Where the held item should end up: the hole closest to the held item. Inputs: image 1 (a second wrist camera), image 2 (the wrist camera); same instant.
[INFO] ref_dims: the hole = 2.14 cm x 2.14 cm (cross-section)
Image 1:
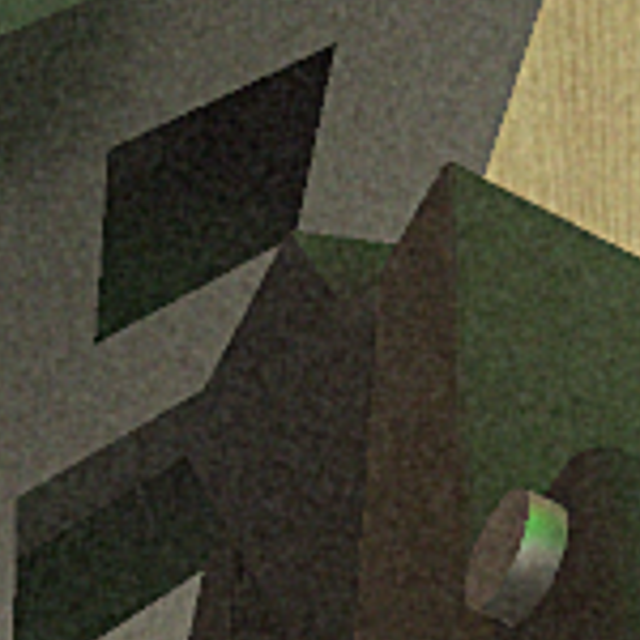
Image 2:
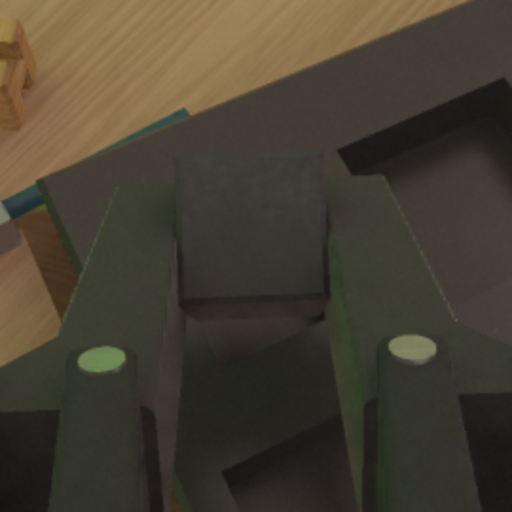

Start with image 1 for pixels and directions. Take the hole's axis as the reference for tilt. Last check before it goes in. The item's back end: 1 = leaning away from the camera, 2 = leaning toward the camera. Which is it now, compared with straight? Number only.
2
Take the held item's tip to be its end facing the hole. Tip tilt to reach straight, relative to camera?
15.4° toward the camera.
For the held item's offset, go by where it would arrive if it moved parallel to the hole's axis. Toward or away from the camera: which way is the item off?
Toward the camera
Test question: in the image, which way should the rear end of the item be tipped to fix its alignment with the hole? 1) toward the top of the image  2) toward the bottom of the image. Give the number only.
1
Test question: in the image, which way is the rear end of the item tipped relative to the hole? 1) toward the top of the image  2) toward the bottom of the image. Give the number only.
2
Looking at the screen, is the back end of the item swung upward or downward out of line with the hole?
downward
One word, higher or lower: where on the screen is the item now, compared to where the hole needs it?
lower
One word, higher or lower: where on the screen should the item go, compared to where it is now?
higher
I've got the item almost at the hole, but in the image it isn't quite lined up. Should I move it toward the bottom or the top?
top
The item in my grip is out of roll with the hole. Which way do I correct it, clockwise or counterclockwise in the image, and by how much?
Counterclockwise, by 24.0°.
